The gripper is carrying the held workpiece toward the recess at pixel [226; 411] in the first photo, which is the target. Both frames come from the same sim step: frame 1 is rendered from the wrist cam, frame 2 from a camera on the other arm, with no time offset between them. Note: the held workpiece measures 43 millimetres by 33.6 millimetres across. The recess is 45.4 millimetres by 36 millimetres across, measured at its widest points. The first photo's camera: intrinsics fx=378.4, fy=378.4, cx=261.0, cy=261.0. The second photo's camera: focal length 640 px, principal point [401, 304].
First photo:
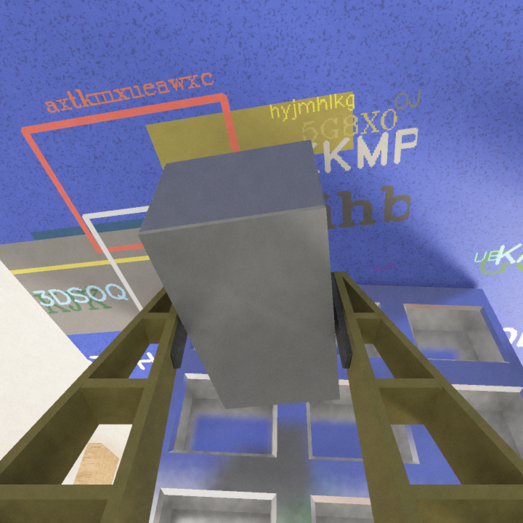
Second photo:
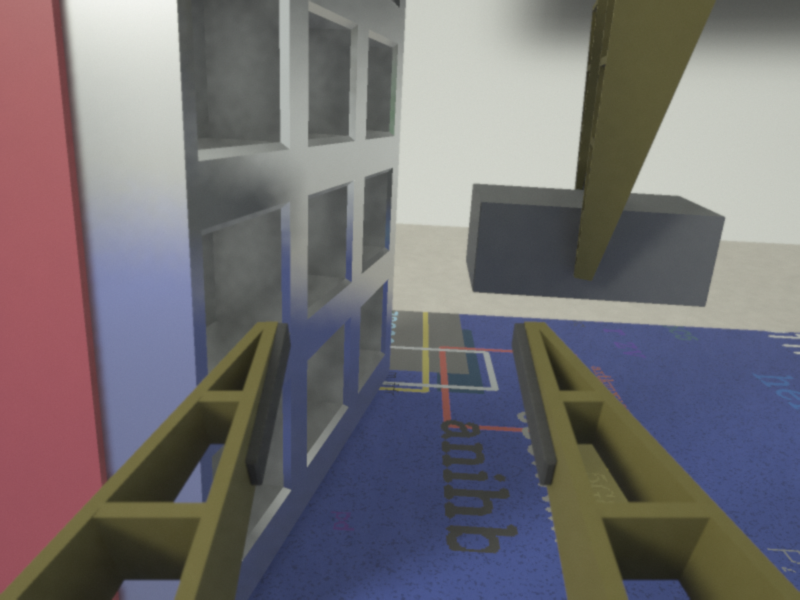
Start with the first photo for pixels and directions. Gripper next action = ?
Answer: Tilt the held workpiece's rear end 10 degrees to the right, pivoting on its leading end. Turn it 2 degrees clockwise, as seen from its rear end. Move the held workpiece 2.4 cm to the left and 0.2 cm further from the camera. Then guide it straight in.
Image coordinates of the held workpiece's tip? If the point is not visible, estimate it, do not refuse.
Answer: [280, 365]
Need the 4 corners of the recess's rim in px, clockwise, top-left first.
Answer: [187, 376], [273, 380], [272, 452], [172, 448]
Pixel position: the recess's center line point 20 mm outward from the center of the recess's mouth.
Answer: [224, 391]
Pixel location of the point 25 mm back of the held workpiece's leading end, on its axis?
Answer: [270, 327]
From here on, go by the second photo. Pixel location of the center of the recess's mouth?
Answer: [378, 217]
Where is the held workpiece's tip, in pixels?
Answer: [472, 234]
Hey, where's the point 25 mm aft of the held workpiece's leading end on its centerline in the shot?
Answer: [536, 238]
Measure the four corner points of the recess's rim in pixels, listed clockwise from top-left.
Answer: [365, 181], [391, 172], [388, 247], [363, 268]
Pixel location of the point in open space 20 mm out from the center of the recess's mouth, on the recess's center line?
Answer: [422, 221]
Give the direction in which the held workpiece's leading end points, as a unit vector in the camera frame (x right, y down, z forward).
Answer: [-1.00, -0.06, 0.02]
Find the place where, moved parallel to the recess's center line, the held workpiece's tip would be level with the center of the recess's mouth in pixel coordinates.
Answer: [363, 225]
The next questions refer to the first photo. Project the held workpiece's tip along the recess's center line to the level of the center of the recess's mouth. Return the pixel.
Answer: [276, 414]
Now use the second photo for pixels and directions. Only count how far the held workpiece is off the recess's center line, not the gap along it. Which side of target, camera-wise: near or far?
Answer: Near.
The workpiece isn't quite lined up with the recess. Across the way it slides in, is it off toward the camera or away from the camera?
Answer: toward
